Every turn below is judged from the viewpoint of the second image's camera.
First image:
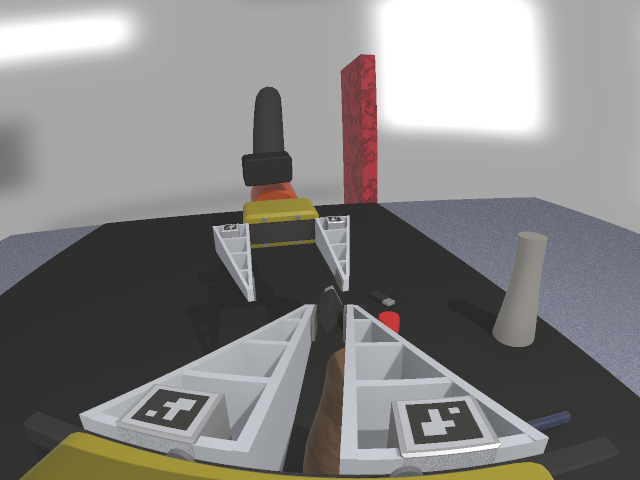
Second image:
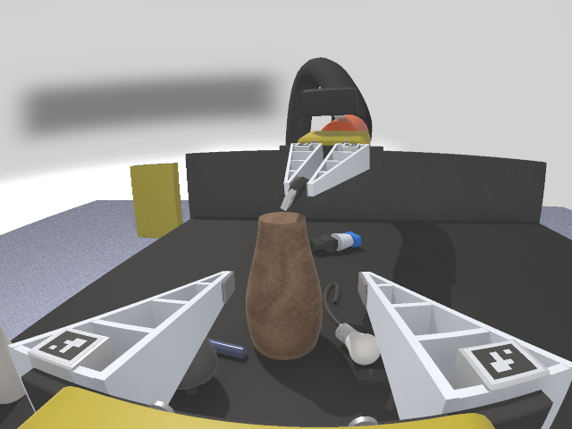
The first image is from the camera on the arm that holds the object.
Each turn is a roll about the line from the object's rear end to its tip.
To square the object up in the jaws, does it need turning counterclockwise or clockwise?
counterclockwise
